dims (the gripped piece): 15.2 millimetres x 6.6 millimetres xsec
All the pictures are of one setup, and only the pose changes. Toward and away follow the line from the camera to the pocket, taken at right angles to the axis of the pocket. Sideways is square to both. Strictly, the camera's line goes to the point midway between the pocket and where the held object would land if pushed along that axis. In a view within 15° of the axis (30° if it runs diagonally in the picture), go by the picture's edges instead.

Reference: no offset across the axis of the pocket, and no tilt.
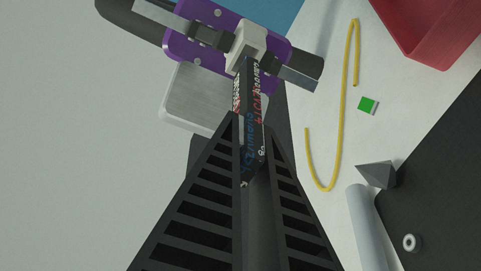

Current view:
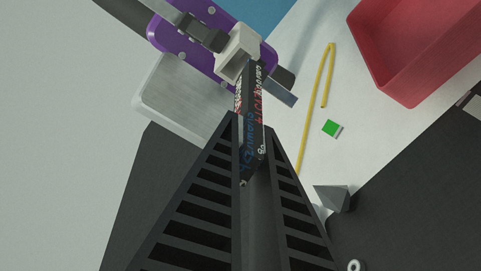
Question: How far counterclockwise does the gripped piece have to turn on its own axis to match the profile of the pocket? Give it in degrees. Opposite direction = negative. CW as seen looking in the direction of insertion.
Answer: -12

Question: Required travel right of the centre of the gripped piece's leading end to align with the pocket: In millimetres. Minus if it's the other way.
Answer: -6.0

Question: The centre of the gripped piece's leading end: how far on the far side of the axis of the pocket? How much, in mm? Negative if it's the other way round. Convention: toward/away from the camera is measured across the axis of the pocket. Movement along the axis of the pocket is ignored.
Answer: 2.7

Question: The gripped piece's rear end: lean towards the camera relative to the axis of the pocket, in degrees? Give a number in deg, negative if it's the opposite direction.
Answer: 1
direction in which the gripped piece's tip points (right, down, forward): [0.03, -0.60, 0.80]

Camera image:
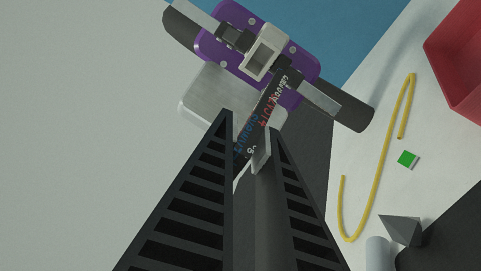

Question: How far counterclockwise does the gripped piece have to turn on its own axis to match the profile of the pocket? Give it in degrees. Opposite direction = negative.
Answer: -3

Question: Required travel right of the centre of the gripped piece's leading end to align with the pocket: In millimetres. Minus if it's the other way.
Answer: -13.4

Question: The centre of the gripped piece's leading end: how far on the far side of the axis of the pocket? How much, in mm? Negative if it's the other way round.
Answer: 2.3

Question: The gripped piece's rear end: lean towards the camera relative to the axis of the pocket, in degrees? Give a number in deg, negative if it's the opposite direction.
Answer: -2
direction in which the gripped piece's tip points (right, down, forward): [0.29, -0.52, 0.81]

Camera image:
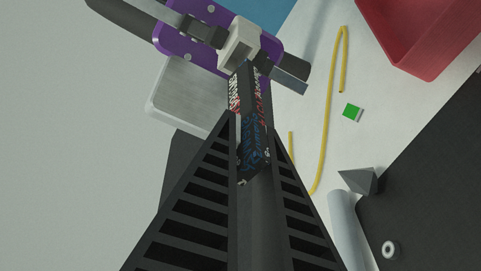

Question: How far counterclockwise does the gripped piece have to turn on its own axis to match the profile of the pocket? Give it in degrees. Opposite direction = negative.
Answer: 10

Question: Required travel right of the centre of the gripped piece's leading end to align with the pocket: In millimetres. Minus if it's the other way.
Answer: -1.8

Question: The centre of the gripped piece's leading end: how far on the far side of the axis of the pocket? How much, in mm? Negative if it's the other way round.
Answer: 3.9

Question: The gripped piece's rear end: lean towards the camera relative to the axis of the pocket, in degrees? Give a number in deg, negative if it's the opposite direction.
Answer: 1
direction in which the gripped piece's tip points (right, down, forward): [-0.03, -0.60, 0.80]

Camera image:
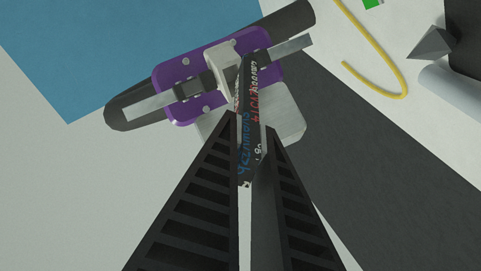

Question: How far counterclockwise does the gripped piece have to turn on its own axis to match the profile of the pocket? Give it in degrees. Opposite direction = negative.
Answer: 32

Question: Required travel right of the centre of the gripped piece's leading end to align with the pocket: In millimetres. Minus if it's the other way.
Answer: -5.0

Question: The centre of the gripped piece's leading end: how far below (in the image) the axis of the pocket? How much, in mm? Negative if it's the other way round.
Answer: -6.8

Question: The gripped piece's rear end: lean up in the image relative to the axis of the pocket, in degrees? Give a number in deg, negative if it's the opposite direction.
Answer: -6
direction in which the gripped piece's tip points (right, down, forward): [0.01, -0.62, 0.78]
